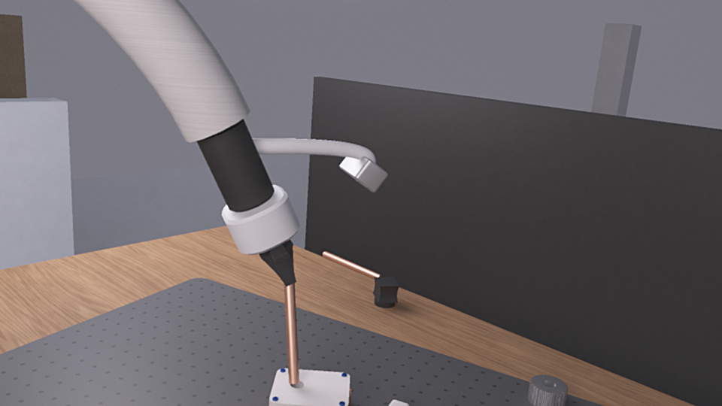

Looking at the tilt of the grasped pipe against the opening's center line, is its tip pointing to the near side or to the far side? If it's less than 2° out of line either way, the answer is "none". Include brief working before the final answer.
If it were straight, the grasped pipe would be seen about 59° from end-on
It's seen about 80° from end-on
Its tail end leans 80 - 59 = 21° to the far side, so its tip points to the near side
Answer: near side

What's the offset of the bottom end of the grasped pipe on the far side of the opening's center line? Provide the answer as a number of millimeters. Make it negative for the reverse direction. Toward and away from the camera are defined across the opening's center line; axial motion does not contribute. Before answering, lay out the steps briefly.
Tip at x=294, y=382, opening at x=297, y=384
Gap along the axis ≈ 2.0 mm
Pushed straight in, it lands at x=294, y=384
Its miss has a component of 0.3 px to the near side
Scale that way ≈ 0.58 px/mm
Offset = 0.3 / 0.58 = 0.5 mm
Answer: -0.5

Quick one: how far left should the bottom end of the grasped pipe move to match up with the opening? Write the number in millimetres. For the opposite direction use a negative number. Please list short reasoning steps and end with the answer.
Tip at x=294, y=382, opening at x=297, y=384
Gap along the axis ≈ 2.0 mm
Pushed straight in, it lands at x=294, y=384
Its miss has a component of 3.3 px left
Scale that way ≈ 1.08 px/mm
Offset = 3.3 / 1.08 = 3.1 mm
Answer: -3.1

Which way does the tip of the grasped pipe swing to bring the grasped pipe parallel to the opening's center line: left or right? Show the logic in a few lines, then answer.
Tip at x=294, y=382
50 mm back along its center line: x=291, y=328
If it were straight, that would be at x=296, y=333
The difference has a component of 5.6 px left
At about 1.09 px/mm, that's 5.6 / 1.09 = 5.1 mm
Its tail end leans asin(5.1 / 50) = 6° that way, so its tip points right
Answer: left

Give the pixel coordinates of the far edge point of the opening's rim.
x=297, y=380
